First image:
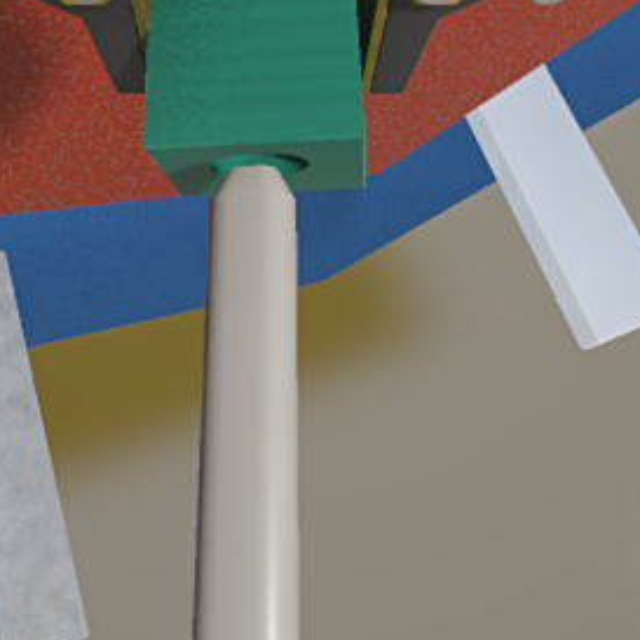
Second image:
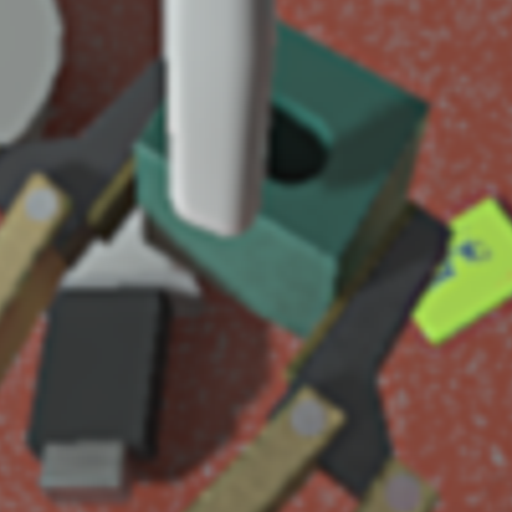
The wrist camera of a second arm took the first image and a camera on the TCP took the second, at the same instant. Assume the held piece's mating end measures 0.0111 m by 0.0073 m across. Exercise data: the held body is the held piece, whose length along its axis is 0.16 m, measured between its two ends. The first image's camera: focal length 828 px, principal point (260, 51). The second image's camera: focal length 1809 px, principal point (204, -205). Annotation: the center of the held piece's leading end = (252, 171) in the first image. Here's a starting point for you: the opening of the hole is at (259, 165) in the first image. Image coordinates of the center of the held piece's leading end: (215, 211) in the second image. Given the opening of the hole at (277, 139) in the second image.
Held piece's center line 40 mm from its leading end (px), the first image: (247, 527)
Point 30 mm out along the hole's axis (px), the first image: (262, 384)
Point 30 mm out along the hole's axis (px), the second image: (285, 40)
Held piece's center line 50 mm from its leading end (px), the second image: (220, 56)
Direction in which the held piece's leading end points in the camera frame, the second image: [0.00, 0.52, 0.86]
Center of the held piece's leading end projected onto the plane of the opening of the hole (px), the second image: (215, 225)
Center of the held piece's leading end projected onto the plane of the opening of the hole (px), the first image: (252, 134)
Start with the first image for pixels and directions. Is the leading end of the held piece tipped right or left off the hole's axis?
Right
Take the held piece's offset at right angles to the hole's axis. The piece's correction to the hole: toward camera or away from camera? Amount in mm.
Away from camera, 14.4 mm.
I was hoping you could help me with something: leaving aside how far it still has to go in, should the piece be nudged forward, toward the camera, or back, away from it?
back
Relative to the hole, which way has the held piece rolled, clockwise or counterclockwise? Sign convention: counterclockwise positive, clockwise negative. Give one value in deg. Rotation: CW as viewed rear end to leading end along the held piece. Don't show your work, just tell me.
9.7
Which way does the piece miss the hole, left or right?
left
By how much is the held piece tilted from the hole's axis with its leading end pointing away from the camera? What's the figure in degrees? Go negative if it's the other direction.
1.6
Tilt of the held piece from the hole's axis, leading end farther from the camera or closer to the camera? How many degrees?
Farther, 1.6°
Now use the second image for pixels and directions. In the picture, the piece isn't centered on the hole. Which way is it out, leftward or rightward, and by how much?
Leftward, 7.4 mm
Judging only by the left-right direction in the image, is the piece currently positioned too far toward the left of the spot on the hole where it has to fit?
Yes
